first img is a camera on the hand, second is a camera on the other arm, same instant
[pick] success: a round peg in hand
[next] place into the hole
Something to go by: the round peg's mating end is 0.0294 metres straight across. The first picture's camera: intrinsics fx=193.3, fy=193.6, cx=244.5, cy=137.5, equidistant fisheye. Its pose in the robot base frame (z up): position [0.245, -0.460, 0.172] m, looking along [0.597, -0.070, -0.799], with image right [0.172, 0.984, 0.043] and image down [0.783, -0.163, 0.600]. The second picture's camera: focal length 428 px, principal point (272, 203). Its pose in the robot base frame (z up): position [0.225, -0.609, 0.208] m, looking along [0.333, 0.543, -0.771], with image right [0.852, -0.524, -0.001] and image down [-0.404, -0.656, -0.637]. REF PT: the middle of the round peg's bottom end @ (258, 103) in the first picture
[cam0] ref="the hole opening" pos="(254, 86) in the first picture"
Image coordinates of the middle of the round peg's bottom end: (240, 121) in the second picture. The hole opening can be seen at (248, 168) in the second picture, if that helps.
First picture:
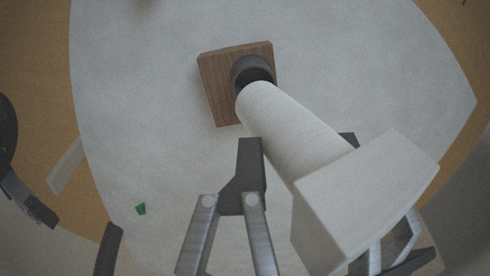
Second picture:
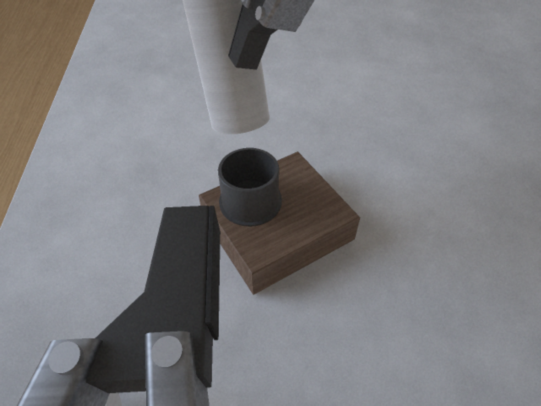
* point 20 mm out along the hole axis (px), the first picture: (256, 97)
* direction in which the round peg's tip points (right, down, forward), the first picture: [-0.35, -0.55, 0.76]
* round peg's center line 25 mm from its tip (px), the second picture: (231, 71)
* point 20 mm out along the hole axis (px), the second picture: (246, 141)
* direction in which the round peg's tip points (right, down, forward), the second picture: [0.13, 0.82, 0.55]
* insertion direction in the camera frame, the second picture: [0.00, 0.64, 0.77]
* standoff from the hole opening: 35.4 mm
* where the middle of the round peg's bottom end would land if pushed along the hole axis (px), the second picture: (244, 170)
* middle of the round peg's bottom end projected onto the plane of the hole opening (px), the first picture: (253, 83)
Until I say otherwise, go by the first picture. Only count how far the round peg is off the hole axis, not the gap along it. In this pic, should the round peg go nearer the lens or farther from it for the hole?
Farther
